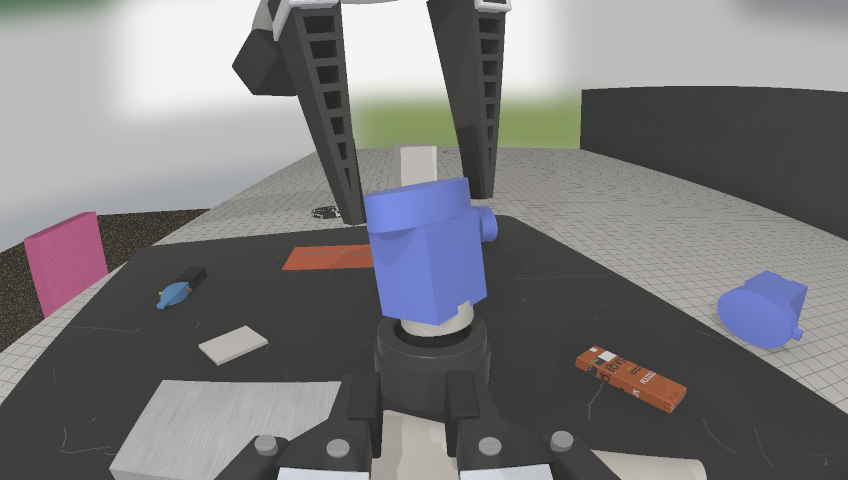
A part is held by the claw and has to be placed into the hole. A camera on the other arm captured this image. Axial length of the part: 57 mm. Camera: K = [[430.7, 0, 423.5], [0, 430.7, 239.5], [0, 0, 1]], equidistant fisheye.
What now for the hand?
Tilt the part's top 8 deg to the right and 7 deg toward the viewer, pivoting on its lower end. Move the part 2.4 mm to the left and 3.8 mm away from the viewer. Then slide it straight in.
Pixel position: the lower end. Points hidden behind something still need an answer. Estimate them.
[438, 322]
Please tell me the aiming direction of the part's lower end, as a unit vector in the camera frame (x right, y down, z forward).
[0.14, 0.97, 0.18]
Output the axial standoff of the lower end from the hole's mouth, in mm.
4.8 mm
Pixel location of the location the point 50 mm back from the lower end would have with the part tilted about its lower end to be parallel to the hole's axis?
[438, 205]
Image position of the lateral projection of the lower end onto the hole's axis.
[432, 317]
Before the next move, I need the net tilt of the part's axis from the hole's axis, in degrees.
10 deg
